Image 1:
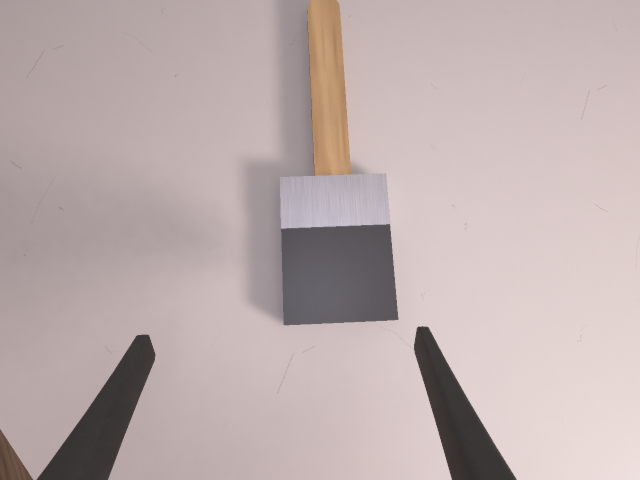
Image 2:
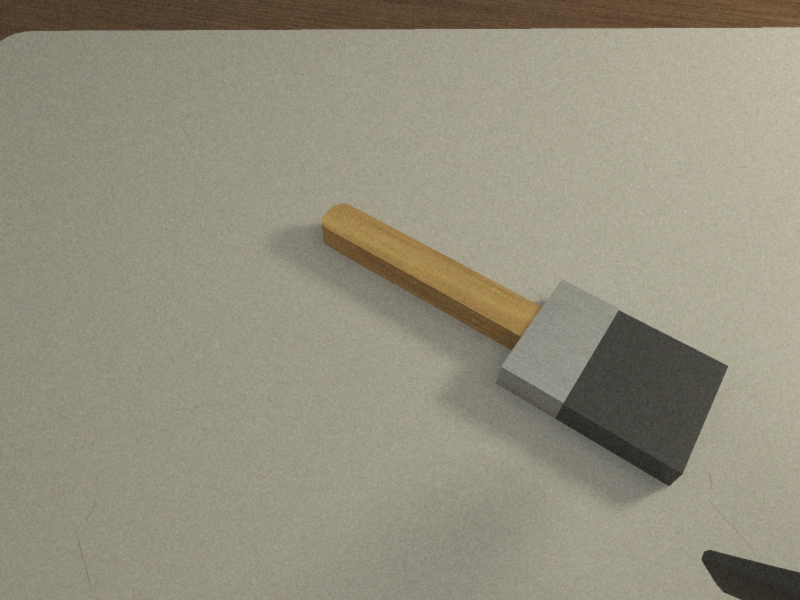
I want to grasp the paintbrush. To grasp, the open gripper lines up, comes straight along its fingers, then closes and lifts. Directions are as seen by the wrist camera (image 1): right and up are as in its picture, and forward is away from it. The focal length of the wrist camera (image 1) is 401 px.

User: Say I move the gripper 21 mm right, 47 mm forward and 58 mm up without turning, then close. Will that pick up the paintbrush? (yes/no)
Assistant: no
